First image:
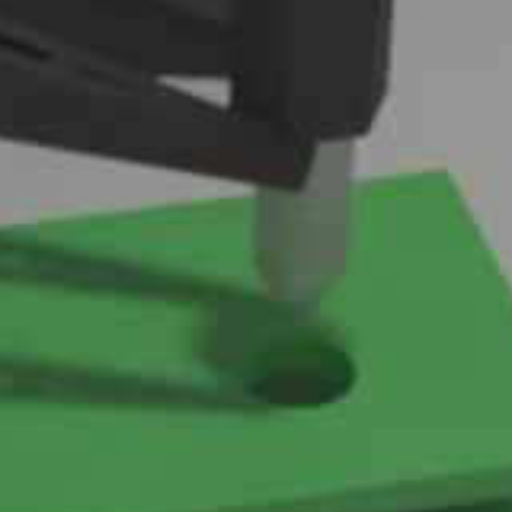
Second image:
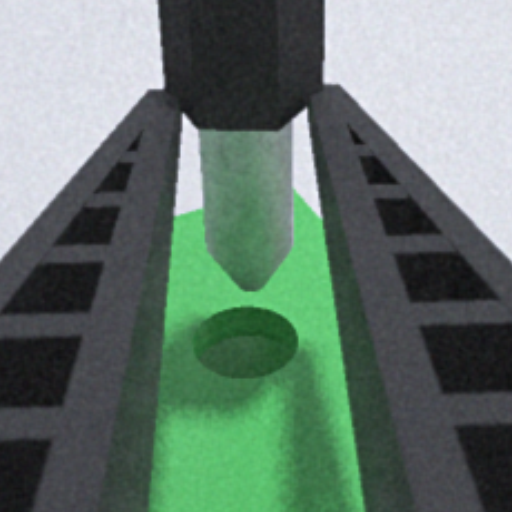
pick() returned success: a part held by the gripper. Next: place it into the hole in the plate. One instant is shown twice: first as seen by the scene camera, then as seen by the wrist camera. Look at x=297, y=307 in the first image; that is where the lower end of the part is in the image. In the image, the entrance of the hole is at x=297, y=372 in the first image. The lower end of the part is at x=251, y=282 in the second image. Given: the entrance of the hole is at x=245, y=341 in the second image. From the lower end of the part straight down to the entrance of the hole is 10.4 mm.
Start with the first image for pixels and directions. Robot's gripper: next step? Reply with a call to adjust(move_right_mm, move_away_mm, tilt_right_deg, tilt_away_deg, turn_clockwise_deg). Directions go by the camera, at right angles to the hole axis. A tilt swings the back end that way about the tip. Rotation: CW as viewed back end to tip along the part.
adjust(0.4, 1.0, 0, 0, 0)
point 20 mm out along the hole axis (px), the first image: x=304, y=235
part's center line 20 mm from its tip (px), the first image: x=304, y=165
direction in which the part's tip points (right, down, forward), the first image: [-0.02, 0.73, 0.68]
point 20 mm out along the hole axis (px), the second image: x=240, y=221
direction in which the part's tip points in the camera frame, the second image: [0.02, 0.84, 0.54]
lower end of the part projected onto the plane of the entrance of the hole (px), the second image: x=253, y=342
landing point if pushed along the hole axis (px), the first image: x=293, y=377

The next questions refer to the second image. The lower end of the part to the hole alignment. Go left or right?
left
